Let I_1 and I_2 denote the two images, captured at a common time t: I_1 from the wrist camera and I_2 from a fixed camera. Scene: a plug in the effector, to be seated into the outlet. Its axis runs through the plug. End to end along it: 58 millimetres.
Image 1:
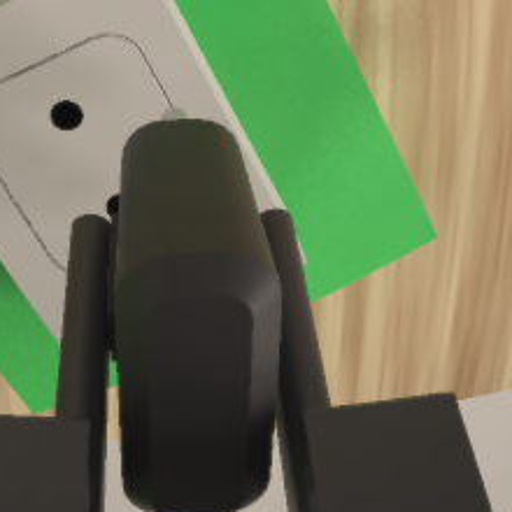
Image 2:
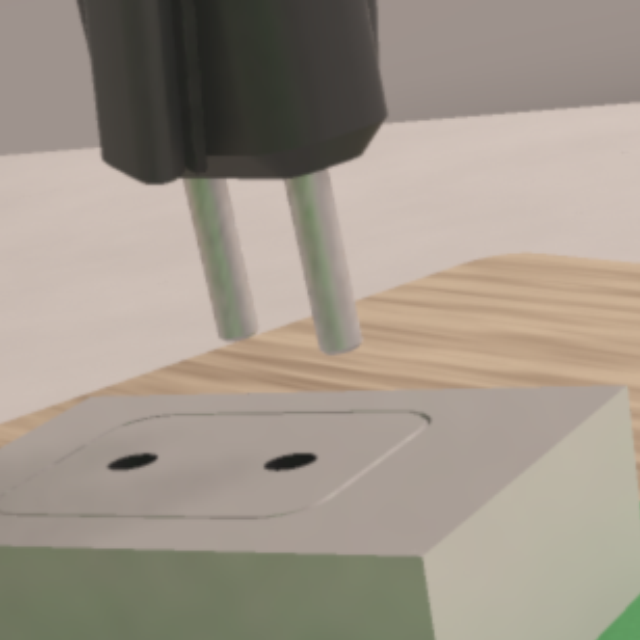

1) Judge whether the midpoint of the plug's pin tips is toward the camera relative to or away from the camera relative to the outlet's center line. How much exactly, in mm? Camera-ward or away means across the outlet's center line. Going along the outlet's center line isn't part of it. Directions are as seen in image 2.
away, 8 mm
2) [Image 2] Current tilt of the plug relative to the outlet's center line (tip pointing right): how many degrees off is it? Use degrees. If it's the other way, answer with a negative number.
2
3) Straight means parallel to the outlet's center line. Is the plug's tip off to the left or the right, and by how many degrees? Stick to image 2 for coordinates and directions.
The right, 2°
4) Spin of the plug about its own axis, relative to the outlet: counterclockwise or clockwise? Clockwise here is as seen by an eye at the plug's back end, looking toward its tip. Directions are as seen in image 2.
clockwise
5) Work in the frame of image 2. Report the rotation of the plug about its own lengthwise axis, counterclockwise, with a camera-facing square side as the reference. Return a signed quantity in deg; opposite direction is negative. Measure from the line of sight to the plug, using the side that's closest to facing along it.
31
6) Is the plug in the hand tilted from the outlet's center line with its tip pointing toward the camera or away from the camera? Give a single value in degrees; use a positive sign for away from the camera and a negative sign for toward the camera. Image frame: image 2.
-1
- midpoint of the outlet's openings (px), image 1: [94, 162]
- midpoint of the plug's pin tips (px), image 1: [175, 176]
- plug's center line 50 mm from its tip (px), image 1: [194, 371]
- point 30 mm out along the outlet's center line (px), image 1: [90, 258]
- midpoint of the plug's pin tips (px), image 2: [289, 343]
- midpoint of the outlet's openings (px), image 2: [209, 461]
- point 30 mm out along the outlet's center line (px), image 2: [151, 159]
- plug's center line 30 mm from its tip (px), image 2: [223, 40]
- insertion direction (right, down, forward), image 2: [0.18, 0.89, 0.43]
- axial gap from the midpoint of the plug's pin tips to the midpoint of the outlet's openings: 9 mm
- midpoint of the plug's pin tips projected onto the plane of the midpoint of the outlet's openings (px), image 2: [303, 423]
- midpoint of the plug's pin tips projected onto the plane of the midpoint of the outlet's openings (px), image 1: [171, 153]
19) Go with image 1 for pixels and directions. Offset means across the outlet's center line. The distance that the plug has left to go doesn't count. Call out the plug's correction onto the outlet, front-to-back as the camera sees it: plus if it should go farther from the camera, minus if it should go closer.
+1 mm
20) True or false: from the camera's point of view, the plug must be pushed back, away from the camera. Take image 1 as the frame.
True
